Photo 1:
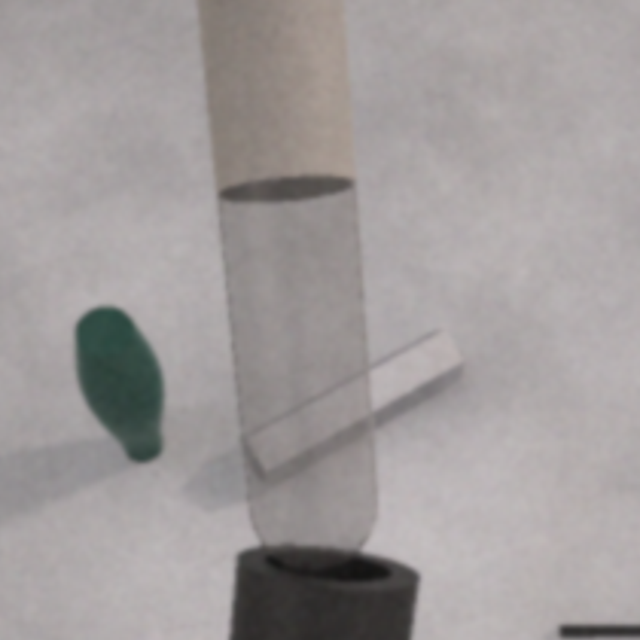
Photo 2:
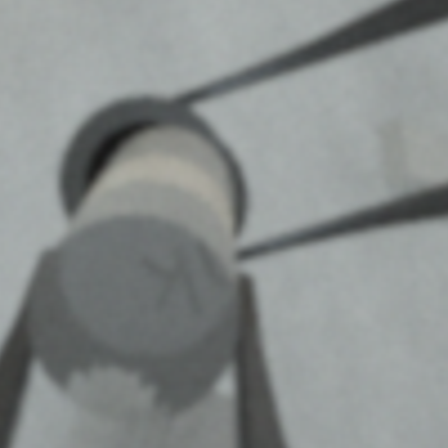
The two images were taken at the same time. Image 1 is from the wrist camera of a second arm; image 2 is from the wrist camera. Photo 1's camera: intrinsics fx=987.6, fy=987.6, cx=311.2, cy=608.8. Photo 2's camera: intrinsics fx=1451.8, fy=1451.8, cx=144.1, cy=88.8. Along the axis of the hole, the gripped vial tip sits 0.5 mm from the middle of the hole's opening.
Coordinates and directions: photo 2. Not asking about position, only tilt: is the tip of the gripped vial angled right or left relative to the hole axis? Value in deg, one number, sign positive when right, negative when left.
-2
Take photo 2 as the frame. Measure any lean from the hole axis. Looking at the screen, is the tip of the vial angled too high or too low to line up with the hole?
Too high
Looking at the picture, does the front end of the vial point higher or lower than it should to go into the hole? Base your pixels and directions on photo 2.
higher
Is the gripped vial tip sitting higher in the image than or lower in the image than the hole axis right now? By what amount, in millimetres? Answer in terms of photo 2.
0 mm
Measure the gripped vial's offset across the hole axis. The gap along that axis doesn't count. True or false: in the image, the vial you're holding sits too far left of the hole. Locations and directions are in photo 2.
False
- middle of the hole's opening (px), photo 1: (328, 565)
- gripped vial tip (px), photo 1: (318, 566)
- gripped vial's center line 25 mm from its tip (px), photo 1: (303, 388)
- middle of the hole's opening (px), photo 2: (144, 181)
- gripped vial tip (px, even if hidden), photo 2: (170, 181)
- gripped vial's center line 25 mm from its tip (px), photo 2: (164, 203)
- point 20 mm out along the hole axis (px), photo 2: (131, 170)
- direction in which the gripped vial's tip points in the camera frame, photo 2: [0.05, -0.05, 1.00]
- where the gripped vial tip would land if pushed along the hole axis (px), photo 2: (170, 182)
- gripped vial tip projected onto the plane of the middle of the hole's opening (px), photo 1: (318, 570)
